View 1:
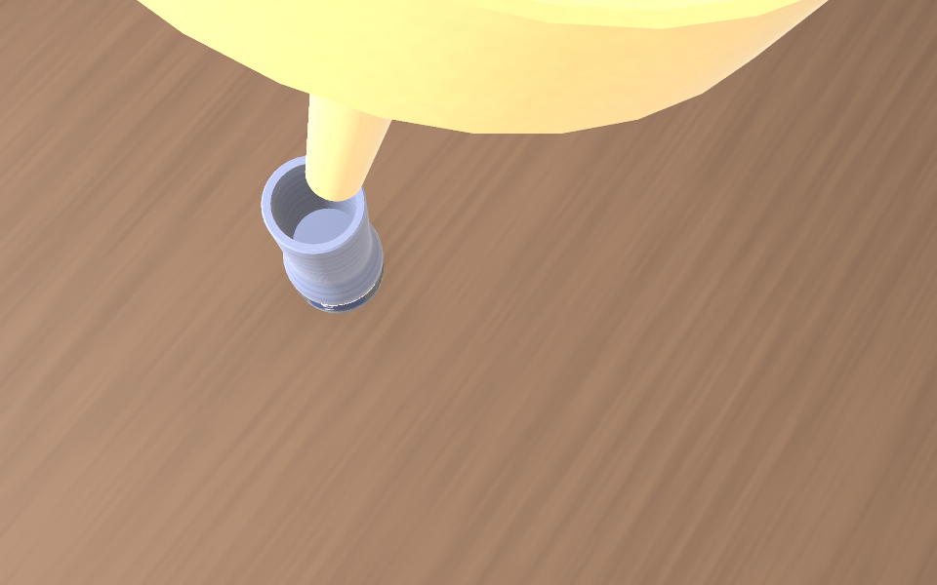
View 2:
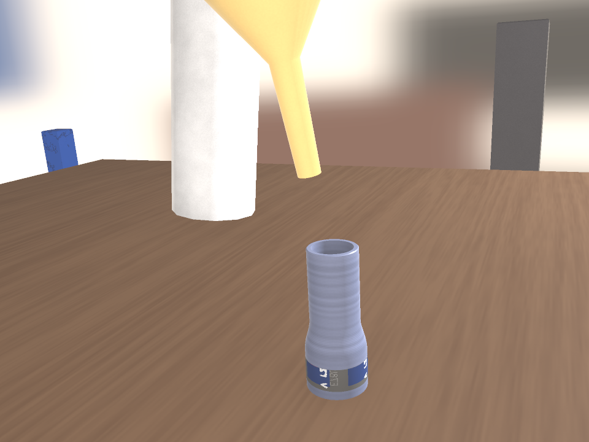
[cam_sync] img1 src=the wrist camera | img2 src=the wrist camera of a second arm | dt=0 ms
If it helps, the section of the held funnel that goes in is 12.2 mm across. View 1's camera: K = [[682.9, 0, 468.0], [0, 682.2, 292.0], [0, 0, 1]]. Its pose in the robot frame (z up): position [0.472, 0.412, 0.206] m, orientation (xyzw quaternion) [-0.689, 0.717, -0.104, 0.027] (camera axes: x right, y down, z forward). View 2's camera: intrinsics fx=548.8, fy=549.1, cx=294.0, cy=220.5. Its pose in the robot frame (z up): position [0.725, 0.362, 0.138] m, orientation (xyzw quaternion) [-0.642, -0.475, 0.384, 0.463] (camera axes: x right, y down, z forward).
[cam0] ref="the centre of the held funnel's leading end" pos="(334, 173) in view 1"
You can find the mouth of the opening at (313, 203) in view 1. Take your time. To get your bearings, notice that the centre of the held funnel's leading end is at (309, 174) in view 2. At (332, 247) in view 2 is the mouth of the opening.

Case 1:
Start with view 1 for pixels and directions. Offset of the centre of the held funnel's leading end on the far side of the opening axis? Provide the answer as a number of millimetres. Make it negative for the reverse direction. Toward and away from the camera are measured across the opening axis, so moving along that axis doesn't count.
-7

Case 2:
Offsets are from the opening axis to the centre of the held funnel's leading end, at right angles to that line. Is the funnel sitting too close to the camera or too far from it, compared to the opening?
Too close
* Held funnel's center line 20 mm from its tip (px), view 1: (347, 122)
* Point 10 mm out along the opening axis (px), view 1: (308, 187)
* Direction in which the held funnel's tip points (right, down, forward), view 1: [-0.27, 0.20, 0.94]
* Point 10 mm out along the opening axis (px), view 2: (331, 223)
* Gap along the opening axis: 31 mm
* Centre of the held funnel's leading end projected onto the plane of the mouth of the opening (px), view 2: (312, 245)
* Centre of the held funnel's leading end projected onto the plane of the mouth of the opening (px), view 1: (347, 224)

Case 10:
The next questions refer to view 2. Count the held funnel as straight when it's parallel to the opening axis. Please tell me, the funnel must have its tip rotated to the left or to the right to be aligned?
To the left.
